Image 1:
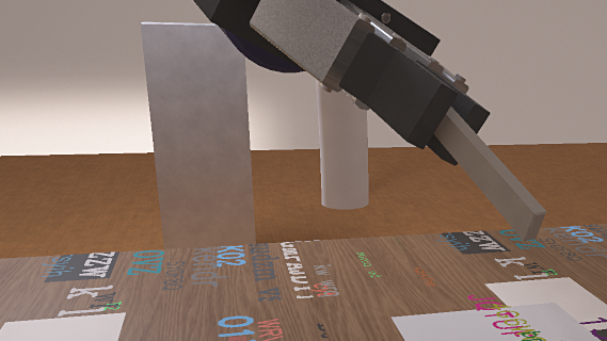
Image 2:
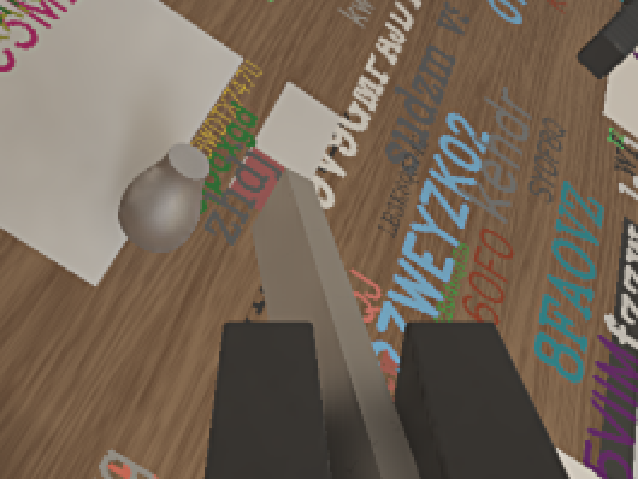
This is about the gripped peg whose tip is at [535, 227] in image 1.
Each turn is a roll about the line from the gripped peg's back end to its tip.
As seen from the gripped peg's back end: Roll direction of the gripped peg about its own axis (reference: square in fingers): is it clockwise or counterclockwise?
clockwise
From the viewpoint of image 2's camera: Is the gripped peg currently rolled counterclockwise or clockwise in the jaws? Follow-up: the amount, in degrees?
clockwise, 28°
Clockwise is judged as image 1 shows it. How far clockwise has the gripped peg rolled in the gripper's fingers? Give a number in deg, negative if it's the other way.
-28
